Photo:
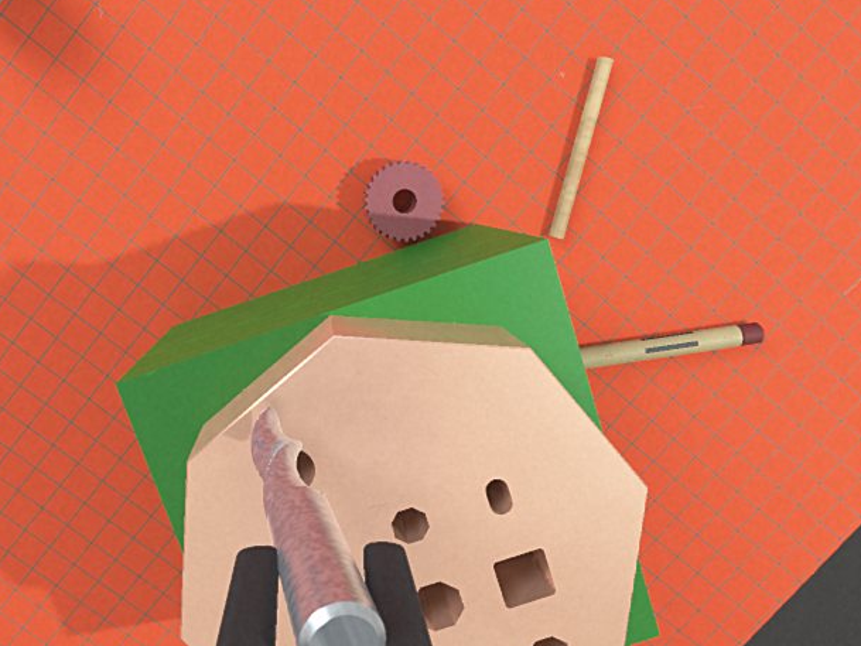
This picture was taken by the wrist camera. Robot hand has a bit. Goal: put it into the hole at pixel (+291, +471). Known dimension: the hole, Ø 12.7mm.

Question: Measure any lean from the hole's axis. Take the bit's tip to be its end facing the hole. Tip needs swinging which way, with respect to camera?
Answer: Toward the camera.
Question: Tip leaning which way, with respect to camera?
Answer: Away from the camera.
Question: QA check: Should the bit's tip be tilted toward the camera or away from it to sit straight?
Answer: The tip should be tilted 1.6° toward the camera.
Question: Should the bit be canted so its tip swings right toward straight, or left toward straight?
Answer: Right
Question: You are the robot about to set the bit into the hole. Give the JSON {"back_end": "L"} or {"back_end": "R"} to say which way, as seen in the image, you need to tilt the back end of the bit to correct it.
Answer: {"back_end": "L"}
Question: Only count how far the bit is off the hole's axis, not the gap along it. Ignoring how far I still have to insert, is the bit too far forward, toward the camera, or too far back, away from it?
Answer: It's too far forward.
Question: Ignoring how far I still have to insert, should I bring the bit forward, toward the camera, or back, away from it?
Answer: I should bring it back.
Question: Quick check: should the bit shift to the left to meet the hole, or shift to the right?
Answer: It should shift to the right.
